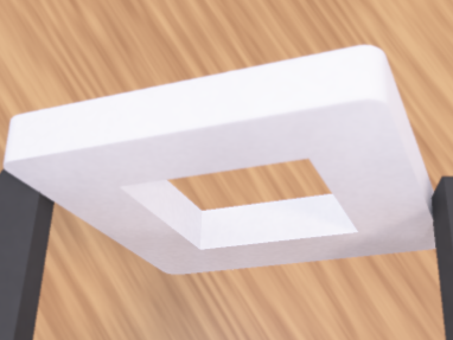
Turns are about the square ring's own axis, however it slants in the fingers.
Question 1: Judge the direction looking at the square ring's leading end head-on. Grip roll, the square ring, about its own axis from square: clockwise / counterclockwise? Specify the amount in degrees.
Clockwise, 22 degrees
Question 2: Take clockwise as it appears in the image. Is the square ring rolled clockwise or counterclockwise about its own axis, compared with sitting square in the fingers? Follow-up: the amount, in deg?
Counterclockwise, 22 degrees
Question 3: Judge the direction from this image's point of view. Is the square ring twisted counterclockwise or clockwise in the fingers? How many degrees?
Counterclockwise, 22 degrees
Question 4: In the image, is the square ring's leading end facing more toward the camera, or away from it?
Away
